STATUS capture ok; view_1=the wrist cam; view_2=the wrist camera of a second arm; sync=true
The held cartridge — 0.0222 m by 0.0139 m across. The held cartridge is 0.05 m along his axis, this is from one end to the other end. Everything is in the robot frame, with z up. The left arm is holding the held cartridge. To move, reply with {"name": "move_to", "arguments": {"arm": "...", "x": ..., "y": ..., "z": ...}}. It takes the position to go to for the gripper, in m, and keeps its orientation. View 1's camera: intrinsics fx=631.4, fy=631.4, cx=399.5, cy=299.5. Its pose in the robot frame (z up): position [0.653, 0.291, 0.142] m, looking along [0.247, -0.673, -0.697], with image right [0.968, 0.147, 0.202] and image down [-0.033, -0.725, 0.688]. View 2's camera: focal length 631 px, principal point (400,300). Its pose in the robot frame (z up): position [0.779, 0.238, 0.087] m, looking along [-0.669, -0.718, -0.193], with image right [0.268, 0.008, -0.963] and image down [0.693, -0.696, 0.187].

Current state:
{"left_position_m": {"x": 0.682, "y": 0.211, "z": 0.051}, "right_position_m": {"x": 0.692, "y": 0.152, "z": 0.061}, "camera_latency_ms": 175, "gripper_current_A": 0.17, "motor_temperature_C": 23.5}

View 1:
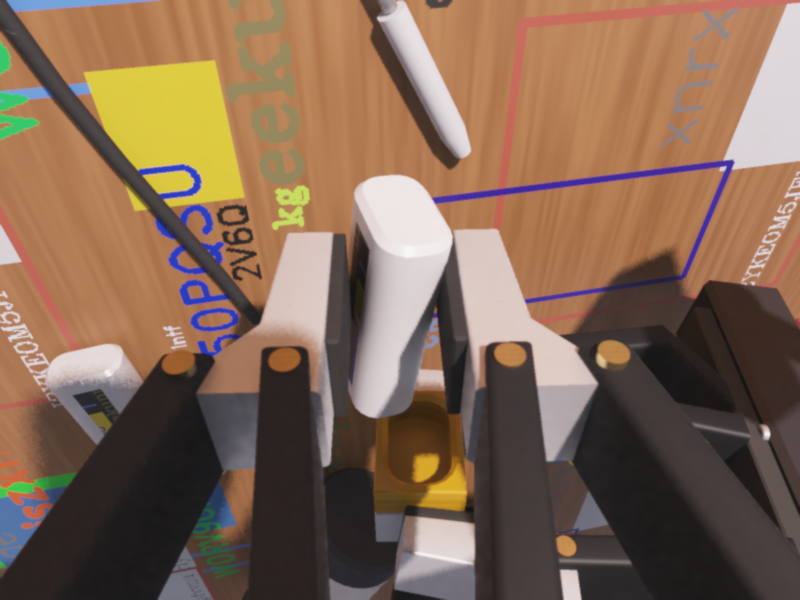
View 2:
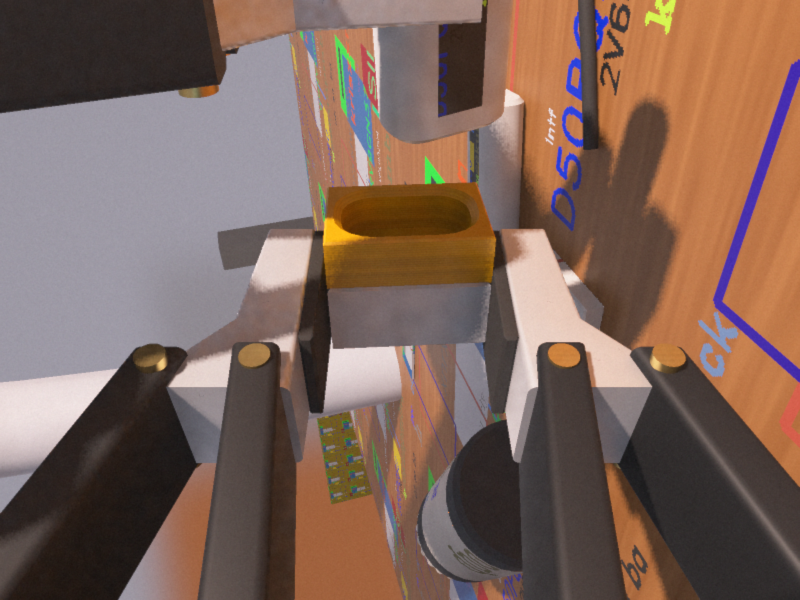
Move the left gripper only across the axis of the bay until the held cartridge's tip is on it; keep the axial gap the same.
{"name": "move_to", "arguments": {"arm": "left", "x": 0.691, "y": 0.213, "z": 0.060}}

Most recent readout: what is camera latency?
175 ms
